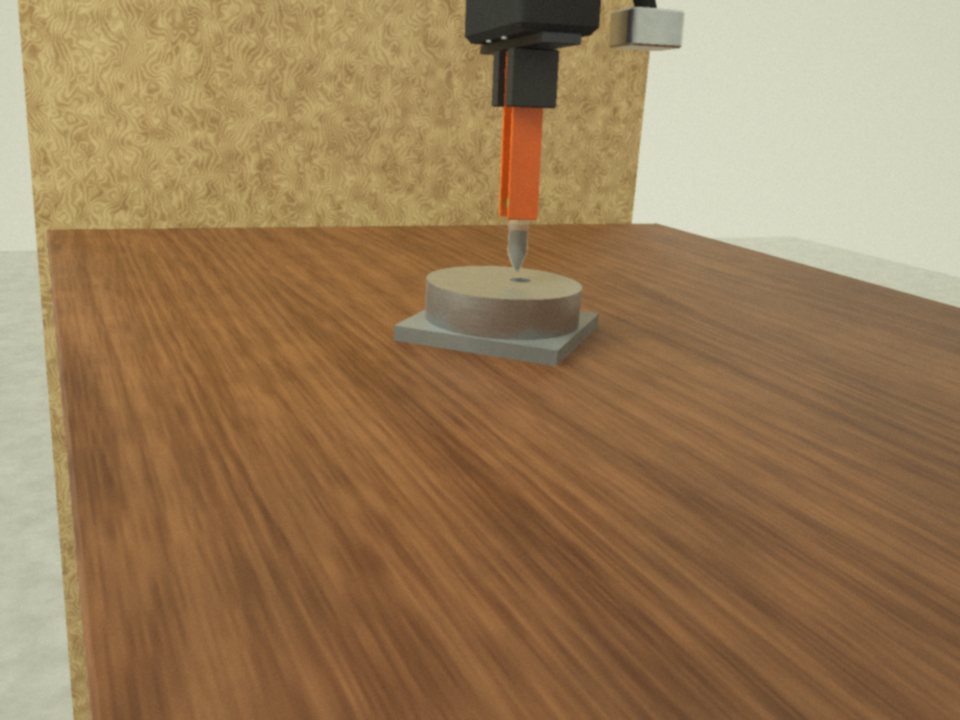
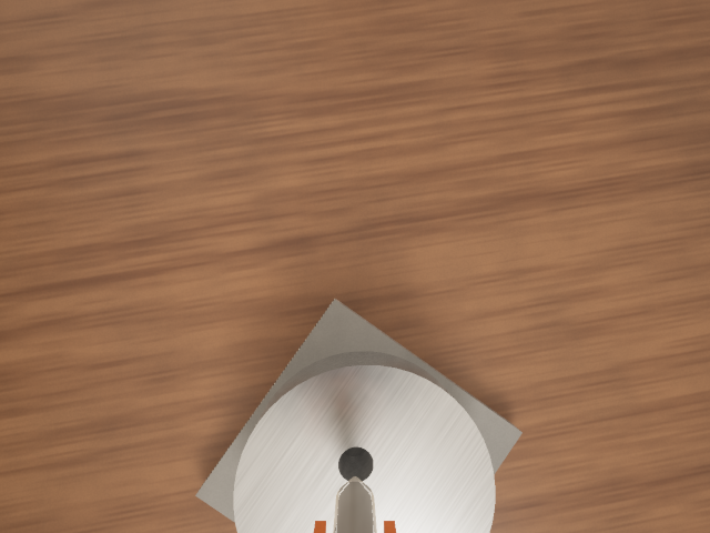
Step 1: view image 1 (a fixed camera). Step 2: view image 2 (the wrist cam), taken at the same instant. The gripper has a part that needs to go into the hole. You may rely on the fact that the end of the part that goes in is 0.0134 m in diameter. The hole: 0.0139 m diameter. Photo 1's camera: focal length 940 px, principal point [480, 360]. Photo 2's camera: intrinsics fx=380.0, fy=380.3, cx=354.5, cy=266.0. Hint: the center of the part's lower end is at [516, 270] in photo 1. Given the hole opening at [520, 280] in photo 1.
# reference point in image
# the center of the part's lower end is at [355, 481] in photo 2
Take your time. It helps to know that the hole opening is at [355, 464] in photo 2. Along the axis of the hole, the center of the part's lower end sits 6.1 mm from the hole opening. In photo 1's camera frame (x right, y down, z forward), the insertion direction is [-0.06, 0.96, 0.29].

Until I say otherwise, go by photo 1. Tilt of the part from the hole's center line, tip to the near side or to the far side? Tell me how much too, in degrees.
Near side, 2 degrees
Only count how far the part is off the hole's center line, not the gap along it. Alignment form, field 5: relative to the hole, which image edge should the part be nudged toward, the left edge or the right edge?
Right edge
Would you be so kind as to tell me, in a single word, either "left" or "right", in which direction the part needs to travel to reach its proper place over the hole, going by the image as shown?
right
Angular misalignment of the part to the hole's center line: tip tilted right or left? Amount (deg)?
Right, 1 degree
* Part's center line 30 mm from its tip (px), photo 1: [518, 225]
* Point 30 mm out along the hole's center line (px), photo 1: [523, 235]
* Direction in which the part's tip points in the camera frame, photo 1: [-0.04, 0.97, 0.25]
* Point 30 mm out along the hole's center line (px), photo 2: [360, 513]
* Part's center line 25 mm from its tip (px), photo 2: [355, 526]
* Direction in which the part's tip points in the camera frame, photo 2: [0.00, 0.00, 1.00]
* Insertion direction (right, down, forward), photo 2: [-0.04, 0.01, 1.00]
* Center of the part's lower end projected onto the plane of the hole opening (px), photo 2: [354, 472]
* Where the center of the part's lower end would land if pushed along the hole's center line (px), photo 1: [516, 279]
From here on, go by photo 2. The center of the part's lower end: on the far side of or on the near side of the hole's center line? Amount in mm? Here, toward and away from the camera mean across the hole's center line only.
Far side, 2.9 mm
